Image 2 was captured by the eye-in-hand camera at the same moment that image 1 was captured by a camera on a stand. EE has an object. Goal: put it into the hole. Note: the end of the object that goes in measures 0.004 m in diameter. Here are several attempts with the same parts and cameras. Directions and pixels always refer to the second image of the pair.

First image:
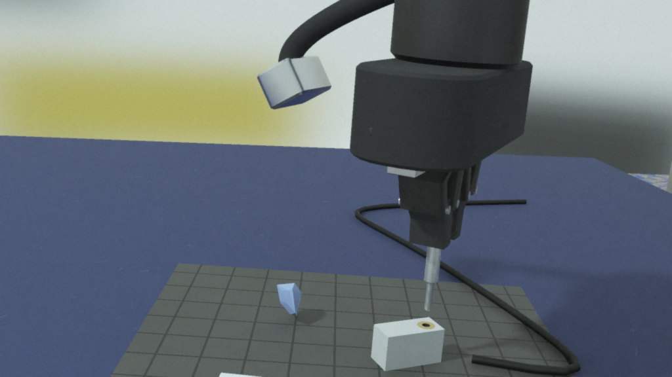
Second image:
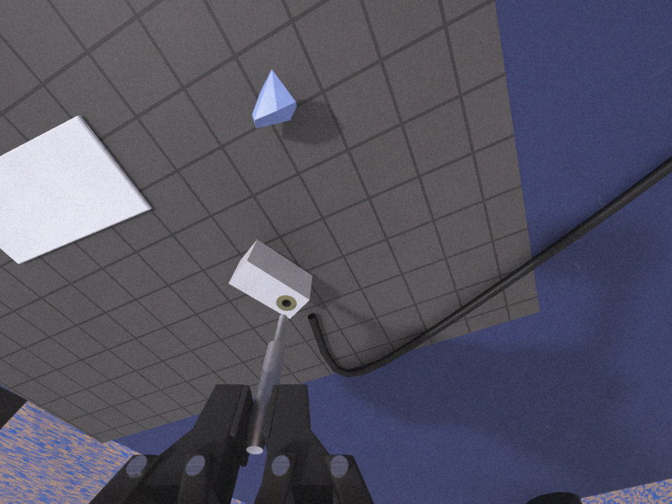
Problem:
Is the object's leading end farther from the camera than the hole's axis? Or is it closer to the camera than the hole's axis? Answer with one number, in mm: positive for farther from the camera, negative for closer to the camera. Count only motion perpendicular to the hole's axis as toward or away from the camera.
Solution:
0

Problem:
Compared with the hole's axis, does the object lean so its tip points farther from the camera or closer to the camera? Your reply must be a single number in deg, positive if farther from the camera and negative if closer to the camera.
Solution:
0

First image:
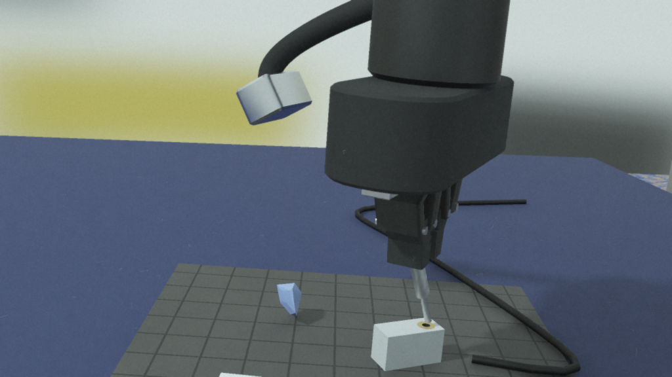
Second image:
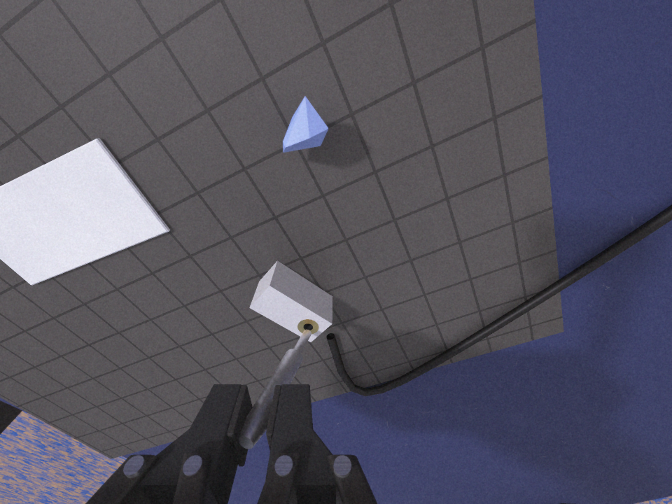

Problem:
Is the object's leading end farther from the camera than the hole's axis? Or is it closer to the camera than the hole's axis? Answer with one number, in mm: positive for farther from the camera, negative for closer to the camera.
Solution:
+1

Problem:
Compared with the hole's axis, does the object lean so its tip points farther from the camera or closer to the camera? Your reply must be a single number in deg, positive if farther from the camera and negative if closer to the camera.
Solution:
+10

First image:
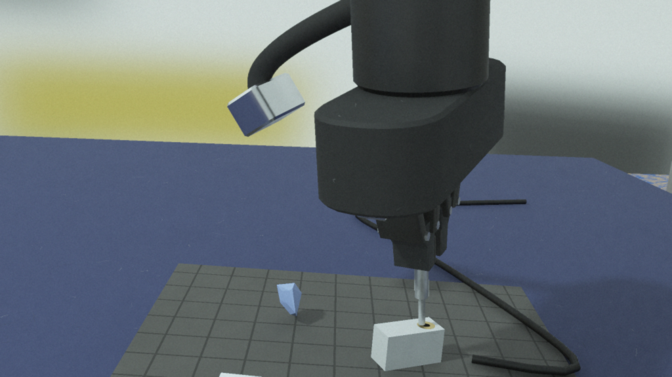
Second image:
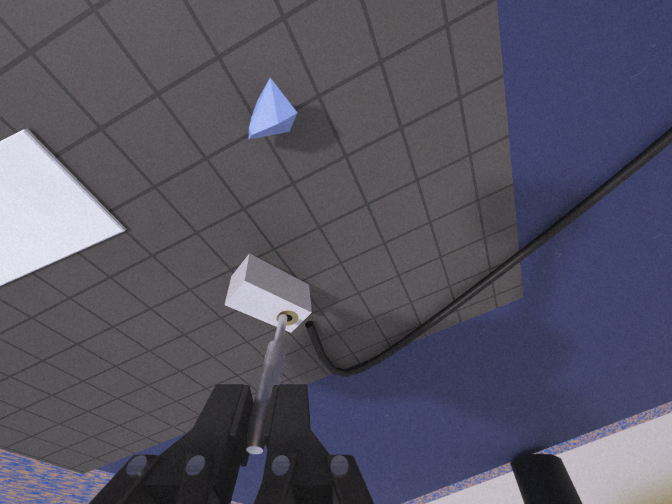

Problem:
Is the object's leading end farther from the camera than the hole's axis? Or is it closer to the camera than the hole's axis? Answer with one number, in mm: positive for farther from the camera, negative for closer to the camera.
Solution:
-2

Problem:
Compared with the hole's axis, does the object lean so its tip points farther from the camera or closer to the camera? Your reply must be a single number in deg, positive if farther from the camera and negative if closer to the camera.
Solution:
+3

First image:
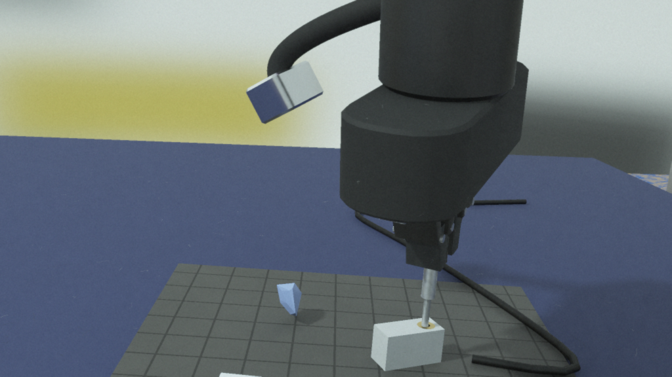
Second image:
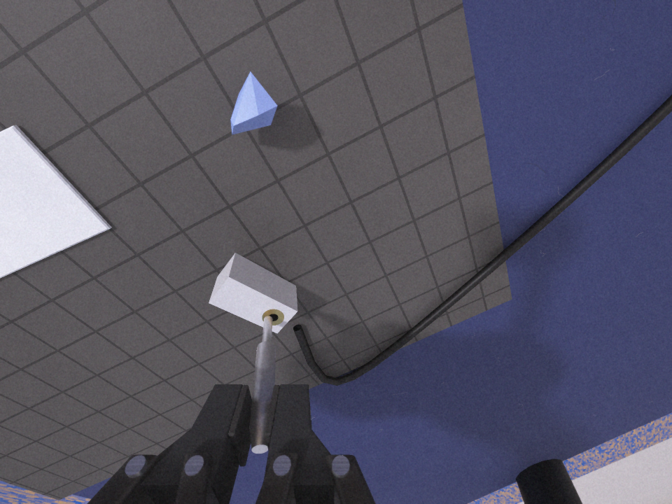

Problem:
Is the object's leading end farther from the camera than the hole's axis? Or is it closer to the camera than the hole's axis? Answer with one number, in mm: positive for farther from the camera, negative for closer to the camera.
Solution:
0

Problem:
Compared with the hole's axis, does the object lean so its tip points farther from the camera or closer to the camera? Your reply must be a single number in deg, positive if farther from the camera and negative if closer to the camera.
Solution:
0

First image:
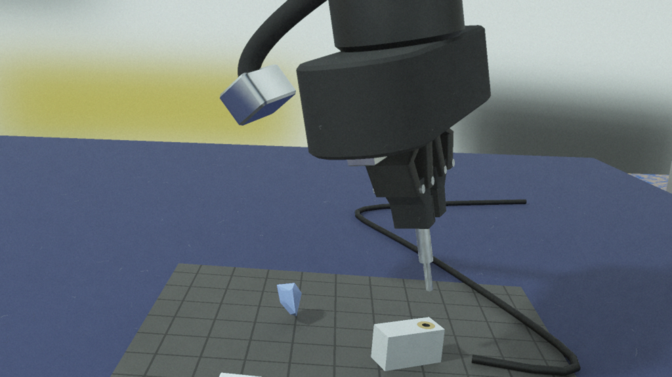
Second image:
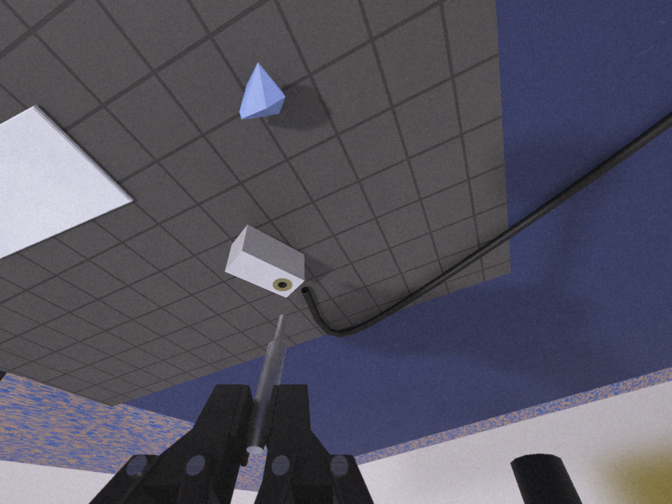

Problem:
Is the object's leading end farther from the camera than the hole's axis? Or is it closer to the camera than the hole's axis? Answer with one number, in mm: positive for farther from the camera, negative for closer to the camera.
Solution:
-1

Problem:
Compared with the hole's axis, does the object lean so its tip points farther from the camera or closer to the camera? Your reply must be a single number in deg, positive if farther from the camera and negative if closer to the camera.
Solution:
+10
